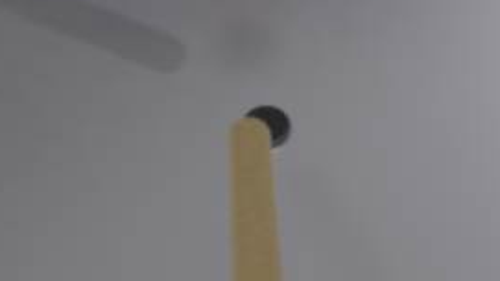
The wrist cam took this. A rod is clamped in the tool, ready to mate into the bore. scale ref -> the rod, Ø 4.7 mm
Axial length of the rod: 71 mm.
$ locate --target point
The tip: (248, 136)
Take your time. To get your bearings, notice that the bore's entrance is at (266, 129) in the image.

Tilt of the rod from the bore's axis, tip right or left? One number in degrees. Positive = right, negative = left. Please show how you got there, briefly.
Tip at (248, 136)
20 mm back along its center line: (254, 237)
If it were straight, that would be at (253, 227)
The difference has a component of 0.8 px right
At about 10.59 px/mm, that's 0.8 / 10.59 = 0.1 mm
Its back end leans asin(0.1 / 20) = 0° that way
So: 0

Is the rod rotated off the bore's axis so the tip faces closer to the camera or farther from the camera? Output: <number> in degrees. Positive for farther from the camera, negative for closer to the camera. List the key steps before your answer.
If it were straight, the rod would be seen about 25° from end-on
It's seen about 28° from end-on
Its back end leans 28 - 25 = 3° farther from the camera, so its tip points closer to the camera
So: -3

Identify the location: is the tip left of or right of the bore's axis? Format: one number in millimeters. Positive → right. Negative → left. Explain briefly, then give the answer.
Tip at (248, 136), bore at (266, 129)
Gap along the axis ≈ 12.2 mm
Pushed straight in, it lands at (246, 91)
Its miss has a component of 16.8 px left
Scale that way ≈ 8.51 px/mm
Offset = 16.8 / 8.51 = 2.0 mm
So: -2.0

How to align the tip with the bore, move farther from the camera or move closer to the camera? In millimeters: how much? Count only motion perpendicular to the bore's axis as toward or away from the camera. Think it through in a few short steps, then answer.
Tip at (248, 136), bore at (266, 129)
Gap along the axis ≈ 12.2 mm
Pushed straight in, it lands at (246, 91)
Its miss has a component of 38.5 px closer to the camera
Scale that way ≈ 7.78 px/mm
Offset = 38.5 / 7.78 = 4.9 mm
So: 4.9 mm farther
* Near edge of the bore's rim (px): (264, 106)
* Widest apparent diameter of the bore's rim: 49 px
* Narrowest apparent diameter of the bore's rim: 44 px
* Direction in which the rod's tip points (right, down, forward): [-0.04, -0.48, 0.88]
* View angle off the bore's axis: 25°
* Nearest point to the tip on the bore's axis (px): (269, 176)
